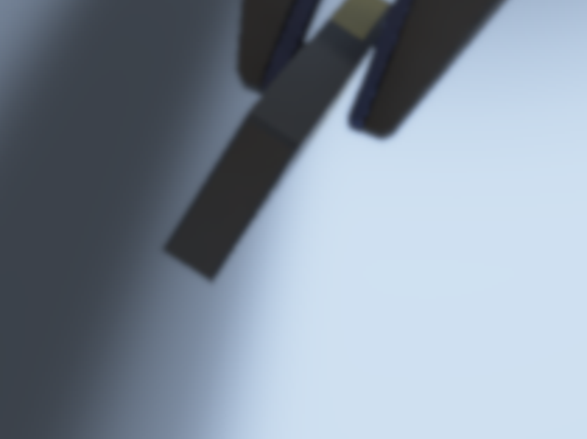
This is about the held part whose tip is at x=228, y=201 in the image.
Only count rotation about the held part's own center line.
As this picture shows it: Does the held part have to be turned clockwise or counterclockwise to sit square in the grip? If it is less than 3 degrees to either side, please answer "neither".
counterclockwise
